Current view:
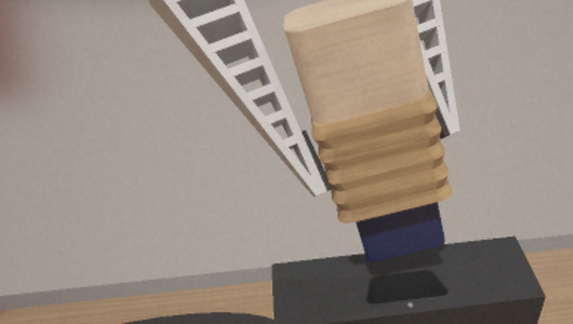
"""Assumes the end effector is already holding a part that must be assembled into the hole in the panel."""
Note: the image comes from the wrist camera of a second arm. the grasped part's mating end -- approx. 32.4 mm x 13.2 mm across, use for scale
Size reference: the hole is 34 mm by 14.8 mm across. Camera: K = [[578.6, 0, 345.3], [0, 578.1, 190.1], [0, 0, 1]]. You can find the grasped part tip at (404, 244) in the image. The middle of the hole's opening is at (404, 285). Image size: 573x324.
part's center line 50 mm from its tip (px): (378, 140)
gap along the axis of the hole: 17.8 mm
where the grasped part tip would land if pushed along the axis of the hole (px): (402, 273)

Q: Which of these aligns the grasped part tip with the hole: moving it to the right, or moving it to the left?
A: right

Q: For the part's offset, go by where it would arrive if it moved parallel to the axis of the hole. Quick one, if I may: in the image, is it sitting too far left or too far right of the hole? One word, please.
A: left

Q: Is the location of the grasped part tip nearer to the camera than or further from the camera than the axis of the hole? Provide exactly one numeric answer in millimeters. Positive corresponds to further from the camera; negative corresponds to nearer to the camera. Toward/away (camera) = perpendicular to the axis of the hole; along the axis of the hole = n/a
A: 6.3

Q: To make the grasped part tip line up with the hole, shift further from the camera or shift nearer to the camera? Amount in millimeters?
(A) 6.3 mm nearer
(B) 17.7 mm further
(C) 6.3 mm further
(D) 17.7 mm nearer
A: A

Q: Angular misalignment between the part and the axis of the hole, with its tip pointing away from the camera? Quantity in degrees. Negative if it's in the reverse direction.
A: -5.0

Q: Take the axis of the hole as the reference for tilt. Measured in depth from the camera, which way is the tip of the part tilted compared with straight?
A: Toward the camera

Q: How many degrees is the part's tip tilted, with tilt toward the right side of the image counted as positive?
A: 13.2°

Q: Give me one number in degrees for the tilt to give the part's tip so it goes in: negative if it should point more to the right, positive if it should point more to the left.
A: +13.2°
